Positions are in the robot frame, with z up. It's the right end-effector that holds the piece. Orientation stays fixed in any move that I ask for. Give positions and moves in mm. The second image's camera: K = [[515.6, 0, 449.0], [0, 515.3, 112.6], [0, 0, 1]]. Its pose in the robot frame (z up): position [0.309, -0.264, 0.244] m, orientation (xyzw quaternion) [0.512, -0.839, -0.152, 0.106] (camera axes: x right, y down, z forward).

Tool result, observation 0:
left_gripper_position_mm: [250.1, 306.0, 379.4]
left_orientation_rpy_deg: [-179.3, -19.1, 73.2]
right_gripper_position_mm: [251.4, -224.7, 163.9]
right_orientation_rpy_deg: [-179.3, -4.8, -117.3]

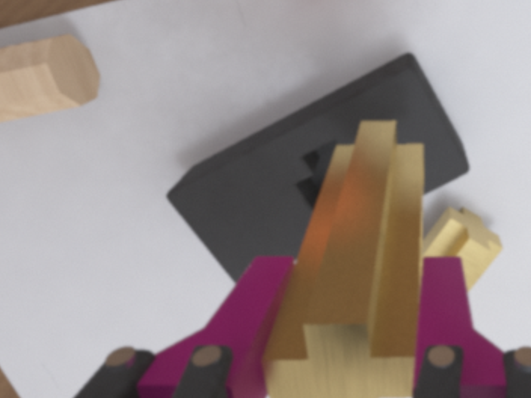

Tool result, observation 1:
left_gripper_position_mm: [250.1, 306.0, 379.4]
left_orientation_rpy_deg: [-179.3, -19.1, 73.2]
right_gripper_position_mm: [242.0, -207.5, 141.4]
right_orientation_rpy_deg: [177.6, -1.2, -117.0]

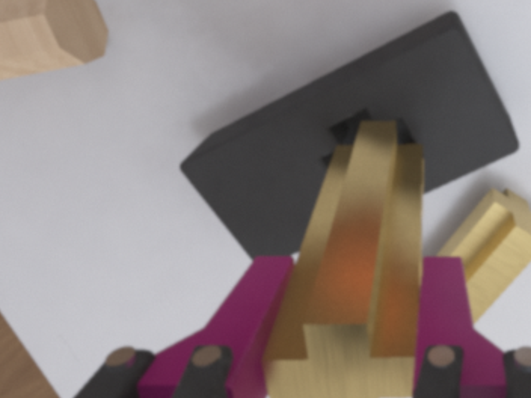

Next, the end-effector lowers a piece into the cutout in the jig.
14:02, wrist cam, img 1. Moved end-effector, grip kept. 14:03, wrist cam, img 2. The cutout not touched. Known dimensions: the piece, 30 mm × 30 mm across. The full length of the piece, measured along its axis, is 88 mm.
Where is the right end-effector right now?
[242.0, -207.5, 141.4]
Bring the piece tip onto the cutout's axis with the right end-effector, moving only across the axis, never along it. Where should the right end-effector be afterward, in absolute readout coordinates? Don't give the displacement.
[241.3, -201.7, 141.4]
